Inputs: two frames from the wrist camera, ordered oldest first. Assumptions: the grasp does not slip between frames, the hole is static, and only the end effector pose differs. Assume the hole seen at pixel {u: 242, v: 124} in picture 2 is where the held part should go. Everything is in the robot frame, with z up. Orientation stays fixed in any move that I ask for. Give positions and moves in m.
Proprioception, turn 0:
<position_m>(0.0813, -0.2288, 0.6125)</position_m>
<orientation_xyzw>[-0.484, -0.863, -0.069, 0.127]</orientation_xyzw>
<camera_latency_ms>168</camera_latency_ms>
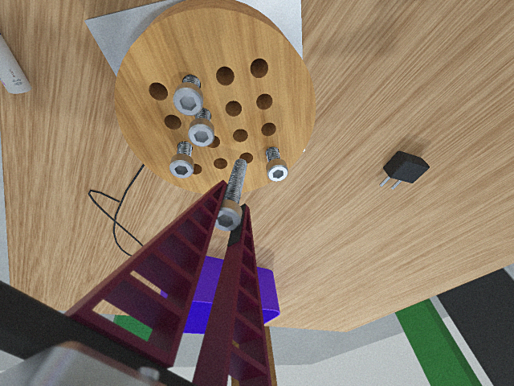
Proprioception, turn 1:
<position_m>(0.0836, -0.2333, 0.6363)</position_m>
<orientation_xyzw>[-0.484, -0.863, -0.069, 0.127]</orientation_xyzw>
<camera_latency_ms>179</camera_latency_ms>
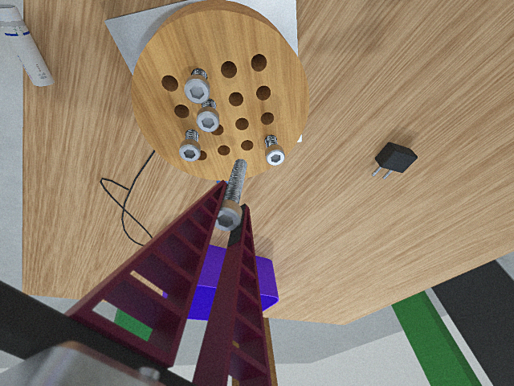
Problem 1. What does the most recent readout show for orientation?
[-0.484, -0.863, -0.069, 0.127]
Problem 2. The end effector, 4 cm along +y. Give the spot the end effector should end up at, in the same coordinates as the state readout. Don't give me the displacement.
(0.0836, -0.1933, 0.6363)
